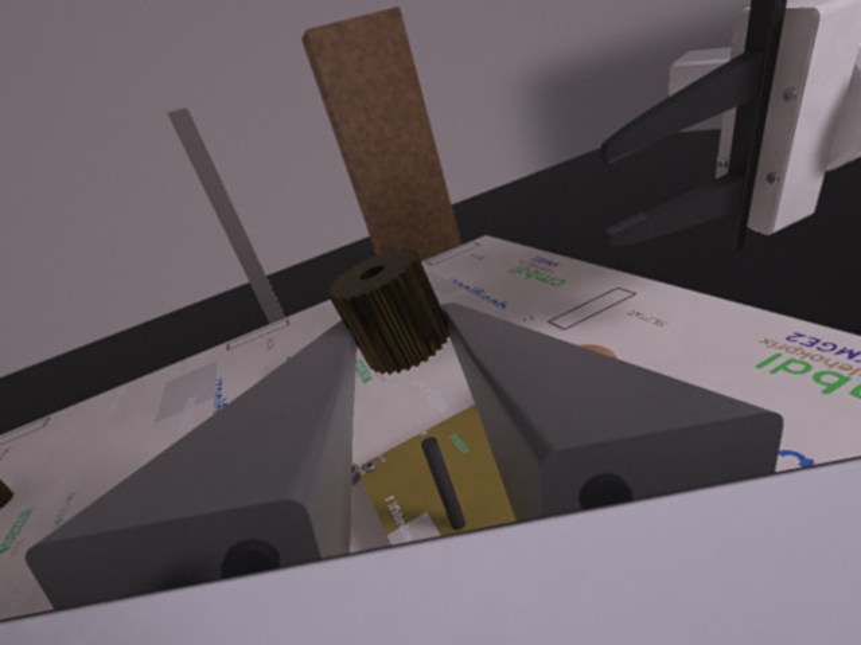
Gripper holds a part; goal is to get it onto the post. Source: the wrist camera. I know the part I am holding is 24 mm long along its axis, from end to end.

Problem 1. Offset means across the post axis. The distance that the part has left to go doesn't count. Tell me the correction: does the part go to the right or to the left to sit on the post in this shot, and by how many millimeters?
To the left, 4 millimeters
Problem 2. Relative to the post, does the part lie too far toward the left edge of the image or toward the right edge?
It lies too far toward the right edge.
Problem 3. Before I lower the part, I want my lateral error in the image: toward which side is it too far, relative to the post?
The right.
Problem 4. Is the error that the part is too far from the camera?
No
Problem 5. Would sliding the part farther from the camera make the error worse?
No
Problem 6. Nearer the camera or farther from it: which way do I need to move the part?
Farther from it.
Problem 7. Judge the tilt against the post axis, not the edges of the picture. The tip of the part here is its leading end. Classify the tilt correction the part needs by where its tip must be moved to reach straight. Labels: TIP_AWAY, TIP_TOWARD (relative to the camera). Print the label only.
TIP_TOWARD
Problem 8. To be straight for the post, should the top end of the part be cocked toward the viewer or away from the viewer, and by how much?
Away from the viewer, 2°
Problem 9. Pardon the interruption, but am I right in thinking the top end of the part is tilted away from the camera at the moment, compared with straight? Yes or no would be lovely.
No
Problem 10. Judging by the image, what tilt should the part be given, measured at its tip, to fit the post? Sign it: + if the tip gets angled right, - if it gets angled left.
-7°
